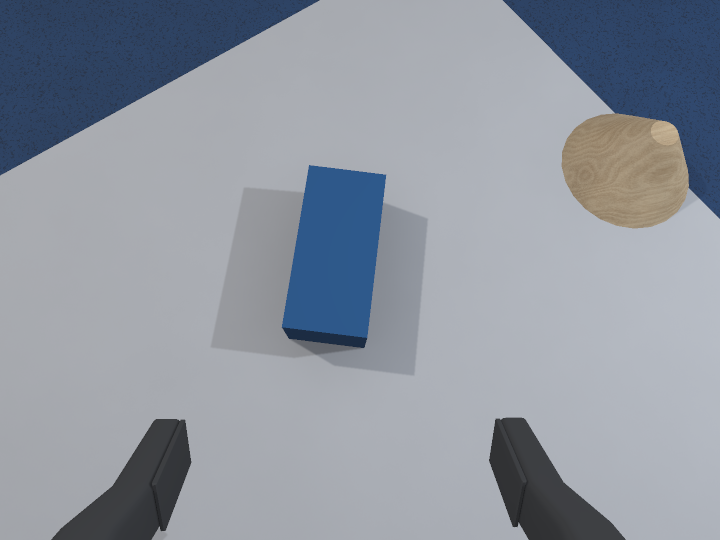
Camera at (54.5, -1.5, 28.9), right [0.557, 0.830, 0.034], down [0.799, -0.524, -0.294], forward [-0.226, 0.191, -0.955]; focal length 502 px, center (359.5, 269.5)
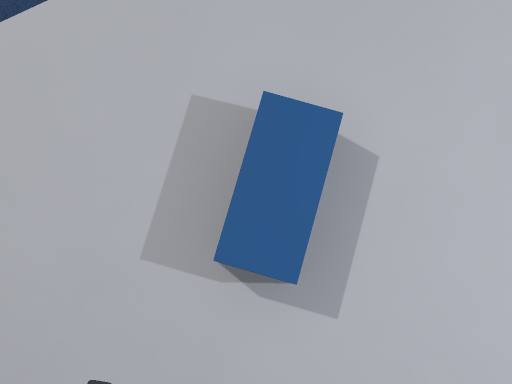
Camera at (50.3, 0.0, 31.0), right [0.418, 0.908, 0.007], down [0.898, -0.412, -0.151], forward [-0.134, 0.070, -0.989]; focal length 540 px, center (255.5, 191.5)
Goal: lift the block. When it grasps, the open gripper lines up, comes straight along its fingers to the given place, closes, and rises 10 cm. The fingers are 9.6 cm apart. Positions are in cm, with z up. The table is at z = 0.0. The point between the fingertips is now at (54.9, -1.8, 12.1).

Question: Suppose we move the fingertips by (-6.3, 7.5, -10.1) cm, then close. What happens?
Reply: A finger hits the block on the way in.

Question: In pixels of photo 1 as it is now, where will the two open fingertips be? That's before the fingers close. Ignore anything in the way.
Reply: (306, 258) and (475, 260)

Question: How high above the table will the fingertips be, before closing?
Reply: 2.0 cm

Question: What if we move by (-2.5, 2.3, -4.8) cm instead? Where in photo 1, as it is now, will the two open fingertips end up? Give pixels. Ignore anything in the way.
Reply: (241, 352) and (465, 353)

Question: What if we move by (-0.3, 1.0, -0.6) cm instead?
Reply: (216, 414) and (504, 413)

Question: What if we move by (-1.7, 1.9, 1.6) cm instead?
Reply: (203, 355) and (521, 355)

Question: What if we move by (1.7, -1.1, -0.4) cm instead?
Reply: (186, 509) and (494, 506)

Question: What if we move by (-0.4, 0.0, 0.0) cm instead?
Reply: (182, 430) and (484, 428)

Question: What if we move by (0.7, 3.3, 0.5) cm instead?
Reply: (288, 397) and (589, 397)

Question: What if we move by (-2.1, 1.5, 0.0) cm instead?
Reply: (199, 357) and (488, 357)
